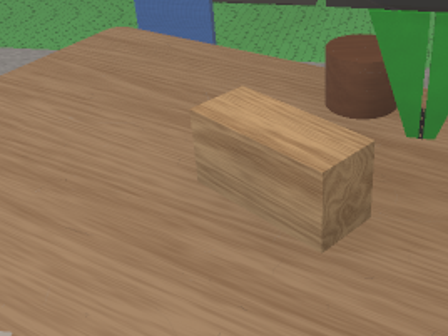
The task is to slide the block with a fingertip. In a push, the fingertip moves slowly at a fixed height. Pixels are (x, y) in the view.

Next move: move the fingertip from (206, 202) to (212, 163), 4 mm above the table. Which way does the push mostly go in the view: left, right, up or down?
up

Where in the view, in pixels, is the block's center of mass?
(278, 162)

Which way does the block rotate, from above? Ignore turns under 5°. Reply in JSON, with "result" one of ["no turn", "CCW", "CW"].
{"result": "CW"}
